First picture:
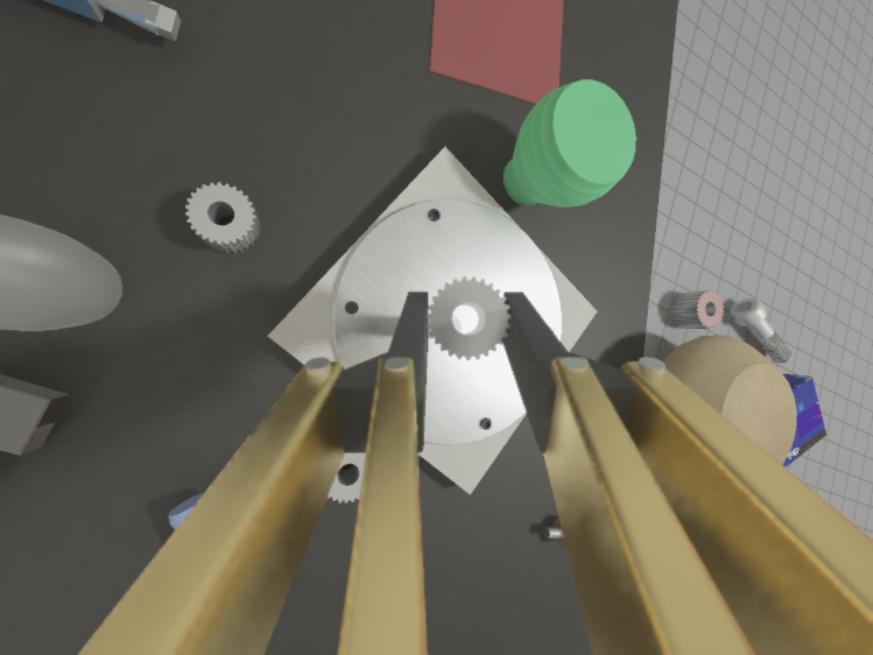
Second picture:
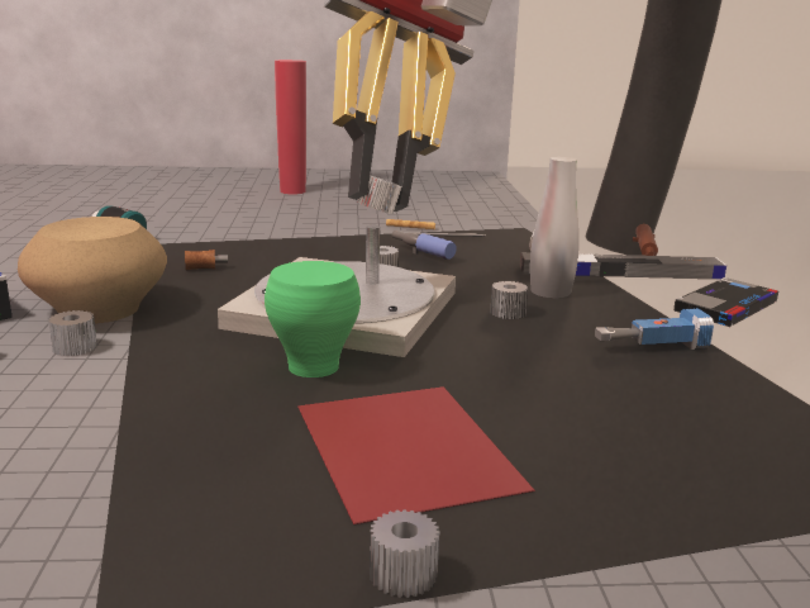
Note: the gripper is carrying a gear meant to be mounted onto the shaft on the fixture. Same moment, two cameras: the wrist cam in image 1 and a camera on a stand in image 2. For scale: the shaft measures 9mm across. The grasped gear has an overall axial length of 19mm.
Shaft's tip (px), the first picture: [450, 327]
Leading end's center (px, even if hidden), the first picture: [464, 319]
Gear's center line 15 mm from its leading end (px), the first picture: [467, 318]
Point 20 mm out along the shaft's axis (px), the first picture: [473, 326]
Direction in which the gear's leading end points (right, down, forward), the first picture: [0.00, -0.01, 1.00]
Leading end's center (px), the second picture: [375, 208]
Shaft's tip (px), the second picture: [373, 226]
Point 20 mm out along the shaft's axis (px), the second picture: [373, 196]
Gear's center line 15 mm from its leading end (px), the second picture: [382, 185]
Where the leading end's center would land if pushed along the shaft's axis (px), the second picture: [374, 227]
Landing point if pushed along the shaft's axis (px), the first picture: [449, 320]
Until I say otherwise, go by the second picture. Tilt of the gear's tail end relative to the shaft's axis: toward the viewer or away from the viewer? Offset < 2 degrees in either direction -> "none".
Away
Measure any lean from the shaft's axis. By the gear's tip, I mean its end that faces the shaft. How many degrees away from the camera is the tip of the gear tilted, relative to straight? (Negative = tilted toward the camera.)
-8°
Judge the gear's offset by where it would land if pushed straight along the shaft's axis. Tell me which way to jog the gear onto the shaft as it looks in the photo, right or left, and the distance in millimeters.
Left, 1.1 millimeters
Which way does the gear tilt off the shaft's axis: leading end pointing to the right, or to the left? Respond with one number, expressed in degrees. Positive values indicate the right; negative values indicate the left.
-17
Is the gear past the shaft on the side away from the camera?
No
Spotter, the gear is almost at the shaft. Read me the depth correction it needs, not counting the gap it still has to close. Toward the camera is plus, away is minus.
-2.3 mm
